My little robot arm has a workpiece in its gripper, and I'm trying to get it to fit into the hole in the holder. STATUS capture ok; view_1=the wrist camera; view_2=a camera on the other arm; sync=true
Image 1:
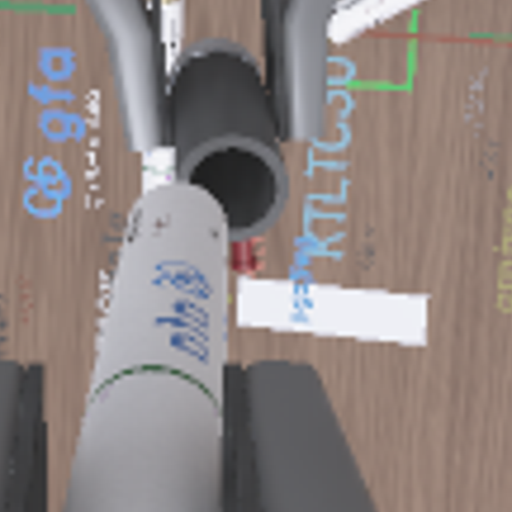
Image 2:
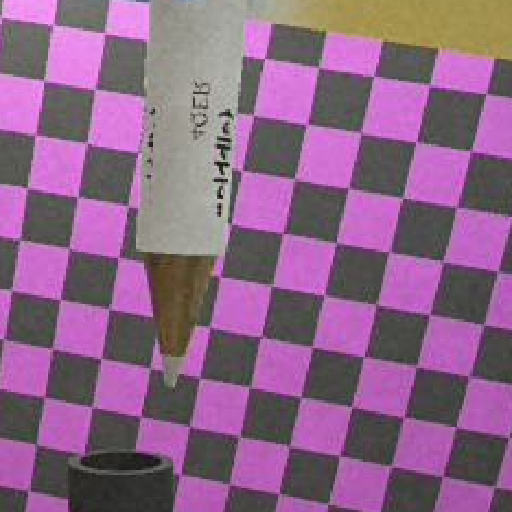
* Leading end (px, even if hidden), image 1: (182, 187)
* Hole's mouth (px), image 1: (231, 189)
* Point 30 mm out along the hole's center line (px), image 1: (246, 281)
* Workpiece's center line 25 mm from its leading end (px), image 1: (175, 244)
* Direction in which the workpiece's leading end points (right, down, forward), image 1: [0.09, -0.17, 0.98]
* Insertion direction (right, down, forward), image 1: [0.03, -0.28, 0.96]
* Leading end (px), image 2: (170, 385)
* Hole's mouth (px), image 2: (120, 461)
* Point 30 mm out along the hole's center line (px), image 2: (120, 268)
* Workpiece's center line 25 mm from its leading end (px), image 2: (182, 209)
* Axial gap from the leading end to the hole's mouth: 13 mm
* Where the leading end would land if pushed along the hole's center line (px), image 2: (169, 470)
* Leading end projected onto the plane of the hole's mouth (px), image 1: (179, 153)
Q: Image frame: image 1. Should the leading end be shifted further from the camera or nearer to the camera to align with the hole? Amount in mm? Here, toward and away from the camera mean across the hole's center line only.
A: 7 mm further
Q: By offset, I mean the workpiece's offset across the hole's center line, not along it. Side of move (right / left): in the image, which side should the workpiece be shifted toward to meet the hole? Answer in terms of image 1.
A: Right
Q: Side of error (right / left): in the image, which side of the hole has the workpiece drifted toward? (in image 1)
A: Left
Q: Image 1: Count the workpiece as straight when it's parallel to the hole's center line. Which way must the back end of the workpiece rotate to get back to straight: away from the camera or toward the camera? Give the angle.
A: Away from the camera, 7.1°
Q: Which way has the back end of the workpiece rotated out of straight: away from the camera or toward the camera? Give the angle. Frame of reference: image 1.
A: Toward the camera, 7.1°
